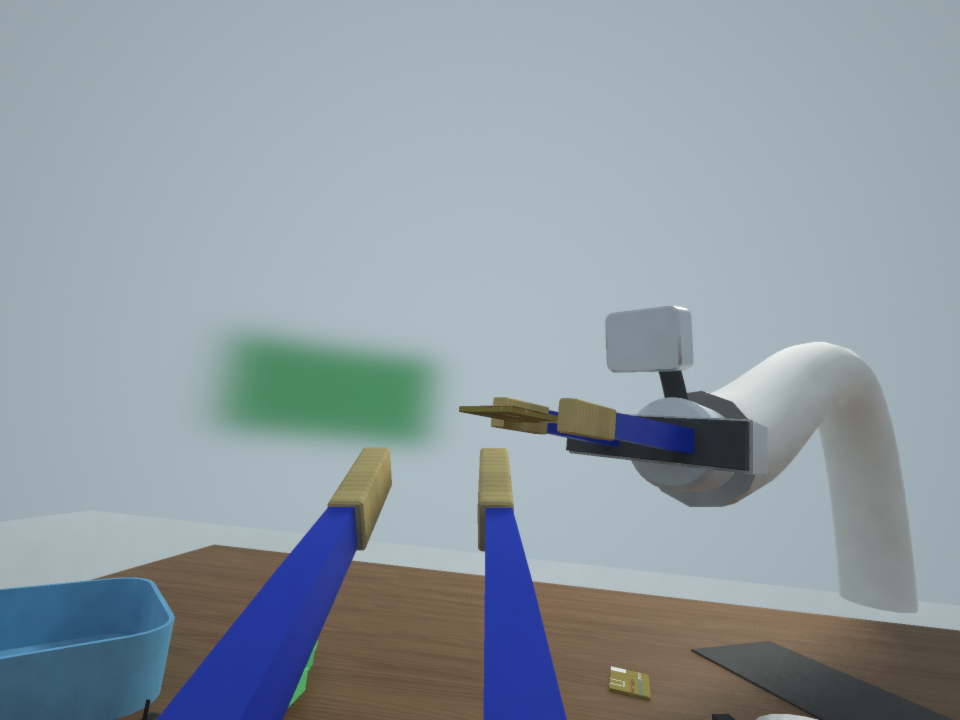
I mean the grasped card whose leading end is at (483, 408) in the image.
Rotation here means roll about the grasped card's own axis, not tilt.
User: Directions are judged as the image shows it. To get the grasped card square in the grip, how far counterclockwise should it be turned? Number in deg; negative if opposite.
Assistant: -2

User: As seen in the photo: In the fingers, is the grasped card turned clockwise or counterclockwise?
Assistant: counterclockwise

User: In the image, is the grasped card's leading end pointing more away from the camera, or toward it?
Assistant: toward

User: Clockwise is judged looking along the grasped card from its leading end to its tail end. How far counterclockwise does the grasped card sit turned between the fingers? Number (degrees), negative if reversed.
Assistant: +2
